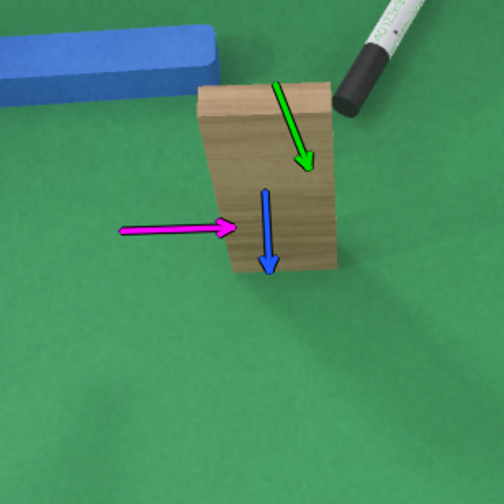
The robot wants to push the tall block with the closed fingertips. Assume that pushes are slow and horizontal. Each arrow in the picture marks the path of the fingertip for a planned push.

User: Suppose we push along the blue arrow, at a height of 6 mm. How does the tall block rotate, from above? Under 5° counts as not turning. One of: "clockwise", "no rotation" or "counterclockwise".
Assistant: counterclockwise

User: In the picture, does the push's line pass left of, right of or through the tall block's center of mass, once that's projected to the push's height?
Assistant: Left of it

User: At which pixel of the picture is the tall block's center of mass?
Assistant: (276, 188)

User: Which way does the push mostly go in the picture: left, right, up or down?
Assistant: down

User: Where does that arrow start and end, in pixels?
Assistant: From (265, 191) to (269, 271)
